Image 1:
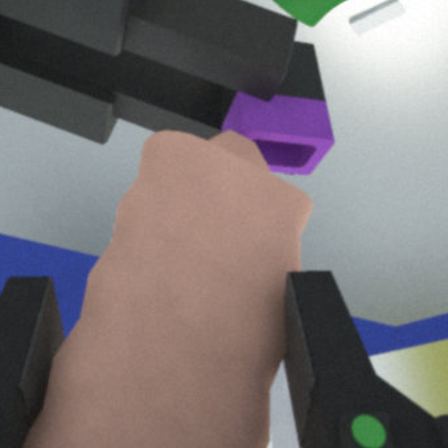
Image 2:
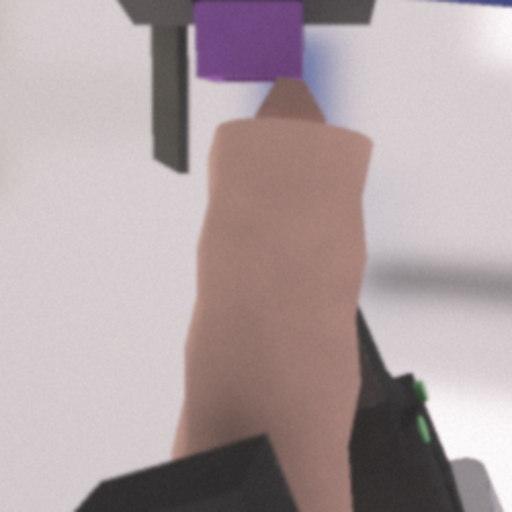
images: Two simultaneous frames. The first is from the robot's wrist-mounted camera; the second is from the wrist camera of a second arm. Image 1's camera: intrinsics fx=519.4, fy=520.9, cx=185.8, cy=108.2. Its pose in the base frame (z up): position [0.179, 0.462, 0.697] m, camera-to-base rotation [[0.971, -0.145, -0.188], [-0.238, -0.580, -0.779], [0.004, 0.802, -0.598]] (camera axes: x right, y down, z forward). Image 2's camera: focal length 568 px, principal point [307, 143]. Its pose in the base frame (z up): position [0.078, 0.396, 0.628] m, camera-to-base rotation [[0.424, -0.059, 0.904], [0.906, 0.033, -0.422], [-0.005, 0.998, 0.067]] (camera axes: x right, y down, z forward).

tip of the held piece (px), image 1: [238, 139]
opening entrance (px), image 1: [277, 154]
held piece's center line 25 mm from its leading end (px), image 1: [211, 228]
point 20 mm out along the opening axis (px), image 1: [286, 222]
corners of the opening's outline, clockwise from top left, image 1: [250, 138], [319, 146], [302, 168], [237, 161]
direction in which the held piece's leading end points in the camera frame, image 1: [0.30, -0.78, 0.56]
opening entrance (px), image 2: [254, 80]
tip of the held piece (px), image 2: [287, 86]
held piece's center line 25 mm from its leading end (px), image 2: [274, 232]
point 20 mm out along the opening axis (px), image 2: [255, 182]
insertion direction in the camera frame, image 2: [0.00, -1.00, -0.07]
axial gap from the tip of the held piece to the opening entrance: 1.5 mm
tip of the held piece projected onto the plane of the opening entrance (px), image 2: [287, 77]
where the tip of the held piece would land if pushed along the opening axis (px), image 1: [237, 134]

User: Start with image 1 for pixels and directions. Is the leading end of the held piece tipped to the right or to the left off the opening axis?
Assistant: right

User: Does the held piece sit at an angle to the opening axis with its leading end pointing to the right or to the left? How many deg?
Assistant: 17.6° right

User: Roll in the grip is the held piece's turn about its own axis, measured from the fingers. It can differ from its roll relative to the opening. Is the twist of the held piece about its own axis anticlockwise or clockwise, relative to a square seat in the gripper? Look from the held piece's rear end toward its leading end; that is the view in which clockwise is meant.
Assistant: clockwise

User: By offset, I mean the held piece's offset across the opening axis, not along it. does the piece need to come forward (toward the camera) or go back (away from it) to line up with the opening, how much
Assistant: back, 11.1 mm

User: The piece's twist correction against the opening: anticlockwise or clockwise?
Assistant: The twist correction is anticlockwise.

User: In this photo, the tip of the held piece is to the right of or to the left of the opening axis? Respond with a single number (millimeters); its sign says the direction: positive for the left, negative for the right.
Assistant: 9.8

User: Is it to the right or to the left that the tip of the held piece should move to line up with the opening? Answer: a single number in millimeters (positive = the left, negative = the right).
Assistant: -9.8

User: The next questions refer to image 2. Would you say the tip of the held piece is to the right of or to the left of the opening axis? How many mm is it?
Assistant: 6.0 mm right

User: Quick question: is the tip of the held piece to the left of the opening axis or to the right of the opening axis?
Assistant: right
